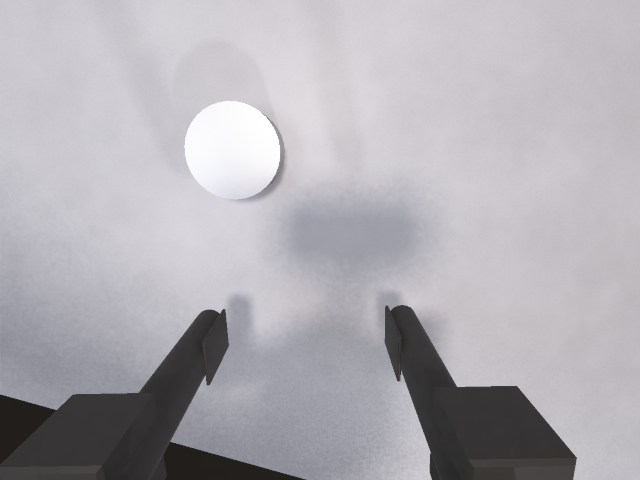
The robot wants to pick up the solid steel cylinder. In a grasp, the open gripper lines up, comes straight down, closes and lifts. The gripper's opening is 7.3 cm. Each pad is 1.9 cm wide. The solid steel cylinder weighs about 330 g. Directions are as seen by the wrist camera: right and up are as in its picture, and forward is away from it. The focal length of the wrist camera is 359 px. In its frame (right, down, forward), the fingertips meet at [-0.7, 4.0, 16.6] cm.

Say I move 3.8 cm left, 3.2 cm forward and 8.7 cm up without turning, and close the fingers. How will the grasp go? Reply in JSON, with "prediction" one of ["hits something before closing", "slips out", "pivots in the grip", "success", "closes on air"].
{"prediction": "success"}

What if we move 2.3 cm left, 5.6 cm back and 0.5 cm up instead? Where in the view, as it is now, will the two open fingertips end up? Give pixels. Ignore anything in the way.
[106, 355] and [344, 350]

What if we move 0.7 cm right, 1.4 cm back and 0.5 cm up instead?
[234, 324] and [406, 320]

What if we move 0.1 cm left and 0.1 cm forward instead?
[226, 327] and [382, 323]
